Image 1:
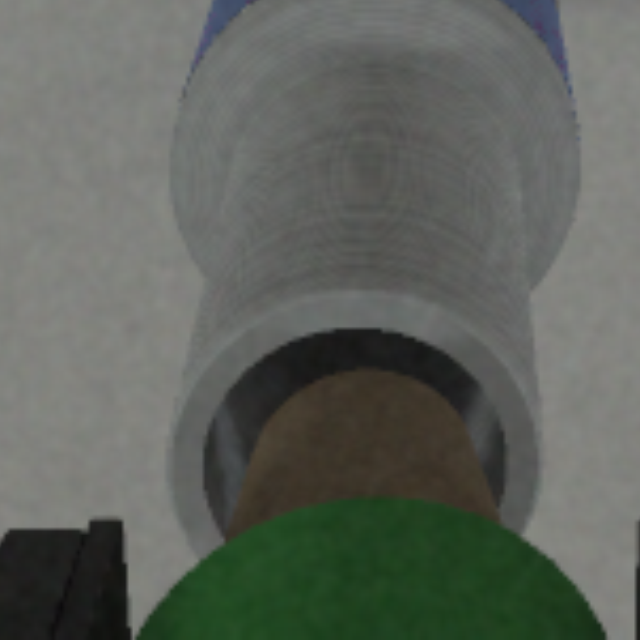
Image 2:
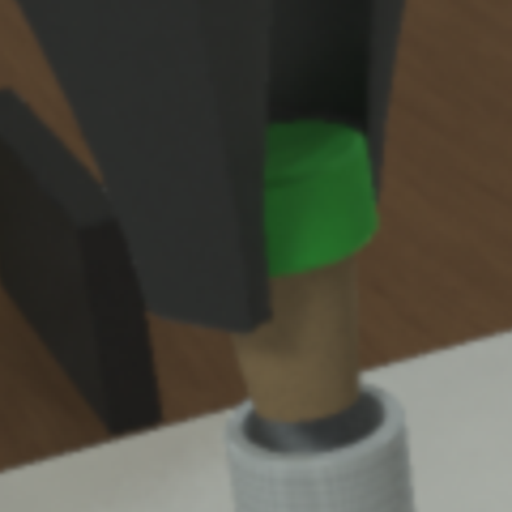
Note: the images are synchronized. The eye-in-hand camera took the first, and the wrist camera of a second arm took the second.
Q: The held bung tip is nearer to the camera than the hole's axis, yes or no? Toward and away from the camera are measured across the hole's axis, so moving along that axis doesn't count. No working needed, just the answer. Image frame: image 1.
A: yes
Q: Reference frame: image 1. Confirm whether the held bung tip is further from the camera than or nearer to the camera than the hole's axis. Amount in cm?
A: 0.10 cm nearer
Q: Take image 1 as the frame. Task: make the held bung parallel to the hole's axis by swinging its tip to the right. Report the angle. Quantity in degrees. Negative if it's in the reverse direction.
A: +3
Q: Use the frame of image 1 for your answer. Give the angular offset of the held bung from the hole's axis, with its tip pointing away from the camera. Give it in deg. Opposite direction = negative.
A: +5
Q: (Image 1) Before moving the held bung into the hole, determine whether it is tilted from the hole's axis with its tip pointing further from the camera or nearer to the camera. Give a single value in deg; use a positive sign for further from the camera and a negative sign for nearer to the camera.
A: +5
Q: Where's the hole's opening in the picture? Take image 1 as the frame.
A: (355, 467)
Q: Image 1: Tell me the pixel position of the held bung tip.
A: (363, 479)
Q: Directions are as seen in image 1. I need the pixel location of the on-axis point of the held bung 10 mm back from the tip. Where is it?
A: (365, 583)
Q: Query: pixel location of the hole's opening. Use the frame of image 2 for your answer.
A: (313, 419)
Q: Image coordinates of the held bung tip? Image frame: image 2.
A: (307, 399)
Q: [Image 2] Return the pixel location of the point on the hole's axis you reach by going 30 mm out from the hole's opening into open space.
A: (287, 208)
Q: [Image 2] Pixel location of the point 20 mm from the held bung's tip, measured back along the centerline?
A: (282, 256)
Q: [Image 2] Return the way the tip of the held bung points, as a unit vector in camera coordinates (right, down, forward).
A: [0.19, 0.92, 0.35]
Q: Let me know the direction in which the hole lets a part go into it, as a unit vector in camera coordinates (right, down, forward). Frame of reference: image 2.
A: [0.16, 0.89, 0.43]
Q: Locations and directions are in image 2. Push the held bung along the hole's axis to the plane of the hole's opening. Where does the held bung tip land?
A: (309, 416)
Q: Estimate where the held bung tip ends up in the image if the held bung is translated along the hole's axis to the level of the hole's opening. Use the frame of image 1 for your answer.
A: (365, 453)
